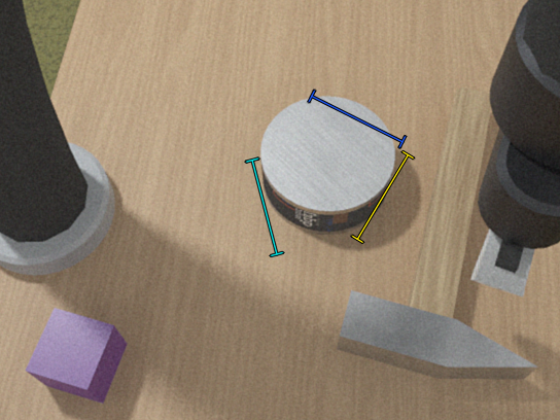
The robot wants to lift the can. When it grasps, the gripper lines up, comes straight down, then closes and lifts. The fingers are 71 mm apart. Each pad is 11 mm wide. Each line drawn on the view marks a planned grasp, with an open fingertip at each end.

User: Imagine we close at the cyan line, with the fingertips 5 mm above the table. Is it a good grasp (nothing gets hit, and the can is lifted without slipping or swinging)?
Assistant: No.
